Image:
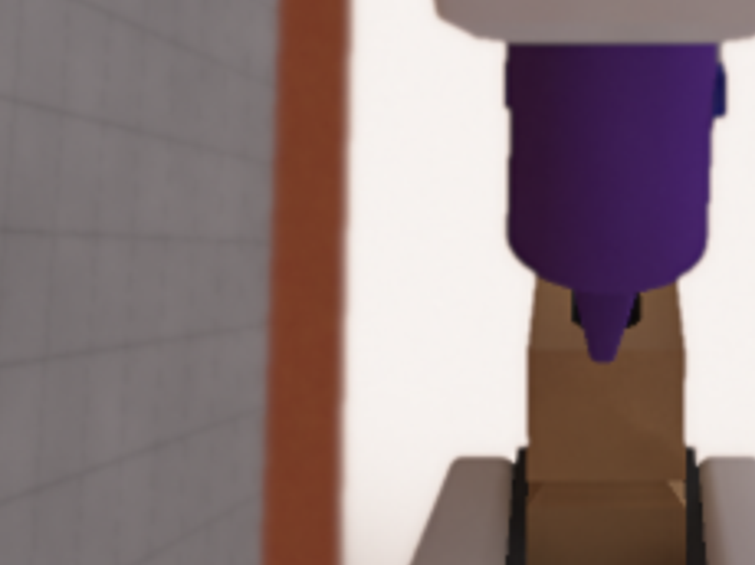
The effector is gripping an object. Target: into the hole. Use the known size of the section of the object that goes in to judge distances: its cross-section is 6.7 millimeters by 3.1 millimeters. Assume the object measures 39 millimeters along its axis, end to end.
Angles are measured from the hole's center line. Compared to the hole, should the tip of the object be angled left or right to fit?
Right.
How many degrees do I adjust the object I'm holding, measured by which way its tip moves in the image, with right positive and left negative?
2°
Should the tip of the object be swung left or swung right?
It should be swung right.
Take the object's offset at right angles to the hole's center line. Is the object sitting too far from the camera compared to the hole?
No
